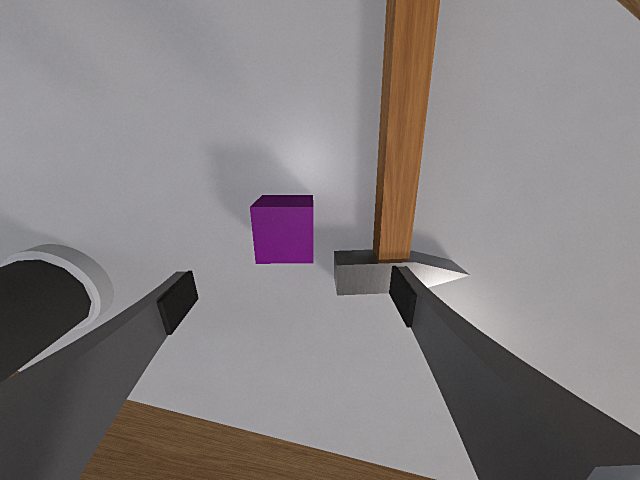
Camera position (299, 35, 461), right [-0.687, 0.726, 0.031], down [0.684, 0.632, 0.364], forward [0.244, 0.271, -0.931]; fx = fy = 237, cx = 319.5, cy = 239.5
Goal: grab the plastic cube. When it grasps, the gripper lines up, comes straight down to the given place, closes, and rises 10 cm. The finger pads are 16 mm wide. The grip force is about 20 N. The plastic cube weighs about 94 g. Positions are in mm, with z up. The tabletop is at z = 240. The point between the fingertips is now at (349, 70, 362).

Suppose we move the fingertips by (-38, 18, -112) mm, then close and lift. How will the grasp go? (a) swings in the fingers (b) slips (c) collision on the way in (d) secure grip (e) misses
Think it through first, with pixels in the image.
Open fingertips: (294, 201) and (396, 200)
Their height above the table: 9 mm
Way in: a finger hits the plastic cube at (289, 206).
Answer: c
